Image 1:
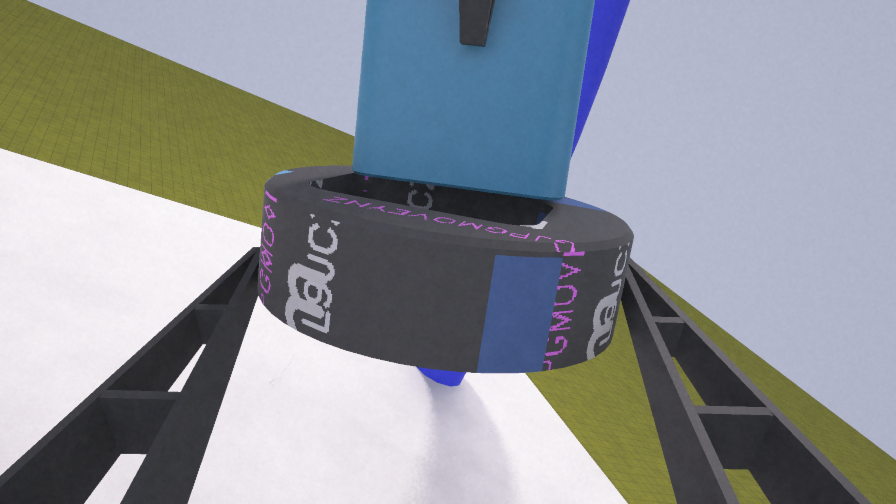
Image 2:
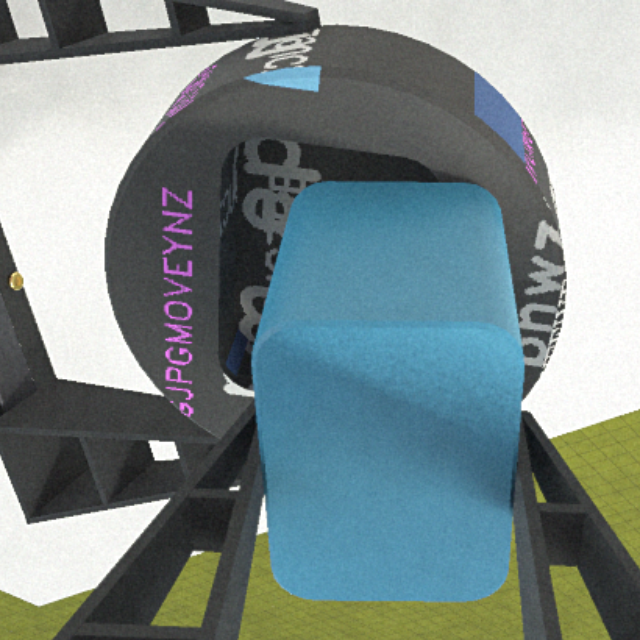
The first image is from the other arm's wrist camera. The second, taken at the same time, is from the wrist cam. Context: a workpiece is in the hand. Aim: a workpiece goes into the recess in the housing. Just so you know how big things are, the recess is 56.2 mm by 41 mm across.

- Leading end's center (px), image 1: [462, 181]
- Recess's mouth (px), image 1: [436, 195]
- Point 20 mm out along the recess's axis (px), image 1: [447, 114]
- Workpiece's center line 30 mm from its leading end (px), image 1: [476, 67]
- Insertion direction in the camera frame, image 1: [-0.14, 0.96, 0.24]
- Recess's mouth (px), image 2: [324, 283]
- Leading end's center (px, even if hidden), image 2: [396, 312]
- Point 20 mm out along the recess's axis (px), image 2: [310, 338]
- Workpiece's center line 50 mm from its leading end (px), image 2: [389, 470]
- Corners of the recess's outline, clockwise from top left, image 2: [221, 131], [448, 163], [410, 411], [217, 387]
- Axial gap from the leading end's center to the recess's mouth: 2 mm
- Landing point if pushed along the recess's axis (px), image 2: [397, 305]
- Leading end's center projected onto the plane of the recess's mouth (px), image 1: [461, 190]
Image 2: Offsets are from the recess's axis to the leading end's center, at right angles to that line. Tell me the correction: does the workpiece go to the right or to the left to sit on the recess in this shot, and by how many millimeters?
To the left, 15 millimeters
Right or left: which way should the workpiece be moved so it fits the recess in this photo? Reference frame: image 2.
left
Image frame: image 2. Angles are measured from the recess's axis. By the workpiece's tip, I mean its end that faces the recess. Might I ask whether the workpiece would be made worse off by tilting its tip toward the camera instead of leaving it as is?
No
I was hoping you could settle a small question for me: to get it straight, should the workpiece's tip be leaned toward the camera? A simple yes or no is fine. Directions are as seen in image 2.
Yes
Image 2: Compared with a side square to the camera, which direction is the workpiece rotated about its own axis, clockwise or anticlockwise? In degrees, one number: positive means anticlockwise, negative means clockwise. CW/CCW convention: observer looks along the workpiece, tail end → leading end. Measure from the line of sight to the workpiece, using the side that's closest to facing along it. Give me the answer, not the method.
2
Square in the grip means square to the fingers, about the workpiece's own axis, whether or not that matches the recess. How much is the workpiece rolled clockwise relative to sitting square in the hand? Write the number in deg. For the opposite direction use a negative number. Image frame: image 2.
-2
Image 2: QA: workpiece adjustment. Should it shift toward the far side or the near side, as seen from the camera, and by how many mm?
Near side, 2 mm
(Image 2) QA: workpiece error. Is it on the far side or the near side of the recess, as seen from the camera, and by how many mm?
Far side, 2 mm
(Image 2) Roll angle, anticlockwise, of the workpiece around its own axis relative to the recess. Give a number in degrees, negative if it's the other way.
7
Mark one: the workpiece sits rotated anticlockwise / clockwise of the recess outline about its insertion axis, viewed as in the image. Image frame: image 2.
anticlockwise
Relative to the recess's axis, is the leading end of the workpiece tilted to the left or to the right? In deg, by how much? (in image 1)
Right, 1°
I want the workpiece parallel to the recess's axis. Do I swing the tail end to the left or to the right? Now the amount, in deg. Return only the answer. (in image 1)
Right, 1°
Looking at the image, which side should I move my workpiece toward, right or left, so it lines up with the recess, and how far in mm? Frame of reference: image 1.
Left, 6 mm
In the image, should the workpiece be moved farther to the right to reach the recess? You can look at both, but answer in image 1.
No
